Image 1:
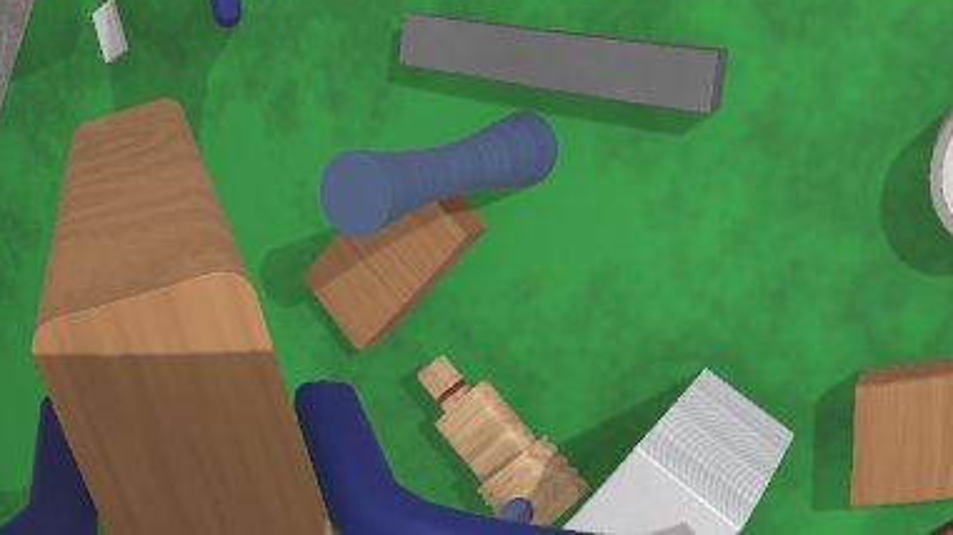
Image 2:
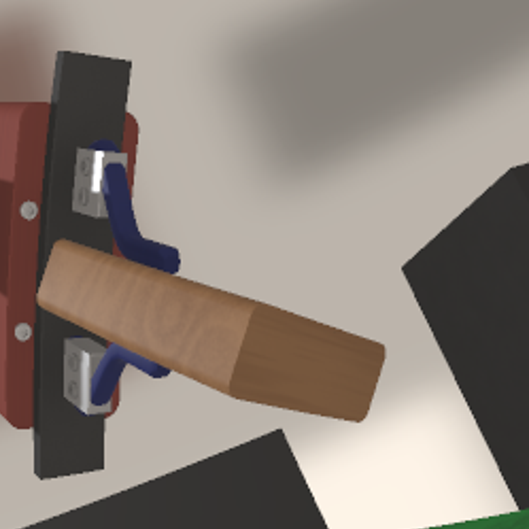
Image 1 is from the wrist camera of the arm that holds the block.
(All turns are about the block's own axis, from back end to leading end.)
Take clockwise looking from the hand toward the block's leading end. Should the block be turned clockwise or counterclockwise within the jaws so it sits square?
clockwise
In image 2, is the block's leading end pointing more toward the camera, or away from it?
toward
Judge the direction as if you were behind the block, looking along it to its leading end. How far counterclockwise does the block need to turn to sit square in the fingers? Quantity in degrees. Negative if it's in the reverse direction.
-17.7
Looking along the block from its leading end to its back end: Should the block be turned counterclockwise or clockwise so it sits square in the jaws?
counterclockwise
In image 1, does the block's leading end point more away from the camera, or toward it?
away
